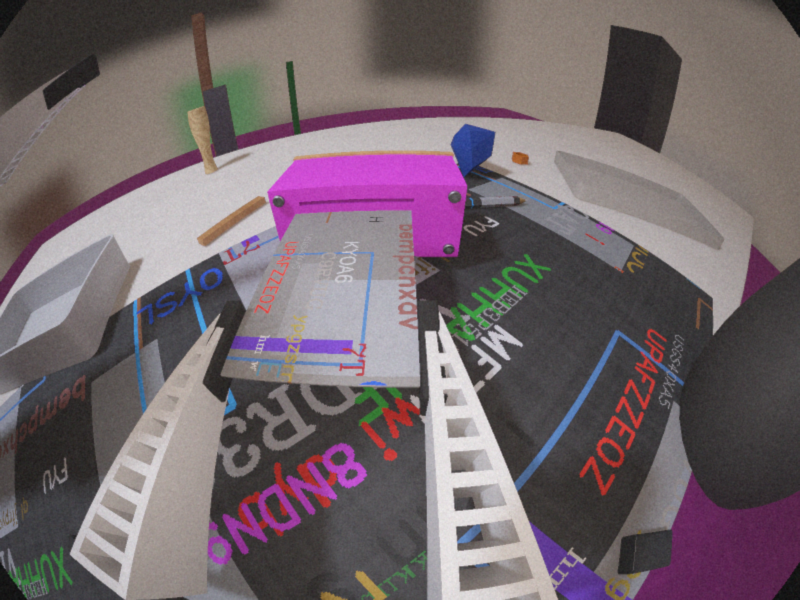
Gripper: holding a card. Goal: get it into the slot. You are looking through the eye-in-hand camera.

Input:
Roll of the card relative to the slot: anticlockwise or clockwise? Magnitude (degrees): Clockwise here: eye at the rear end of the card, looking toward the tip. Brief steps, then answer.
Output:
Across its tip, its midline runs from (298, 214) to (408, 211)
Matched to the slot, that would run from (298, 214) to (408, 211)
So it's rolled about 0°
Answer: 0°
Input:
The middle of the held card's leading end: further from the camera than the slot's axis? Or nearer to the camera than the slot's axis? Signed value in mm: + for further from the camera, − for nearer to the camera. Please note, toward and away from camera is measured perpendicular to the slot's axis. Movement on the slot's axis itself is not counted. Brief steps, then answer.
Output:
Tip at (351, 211), slot at (355, 201)
Gap along the axis ≈ 6.6 mm
Pushed straight in, it lands at (353, 205)
Its miss has a component of 4.6 px further from the camera
Scale that way ≈ 1.86 px/mm
Offset = 4.6 / 1.86 = 2.5 mm
Answer: 2.5
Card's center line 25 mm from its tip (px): (343, 242)
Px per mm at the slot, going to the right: 2.1
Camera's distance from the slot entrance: 14.3 cm
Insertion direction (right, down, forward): [0.00, -0.71, 0.71]
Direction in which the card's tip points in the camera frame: [0.00, -0.71, 0.70]
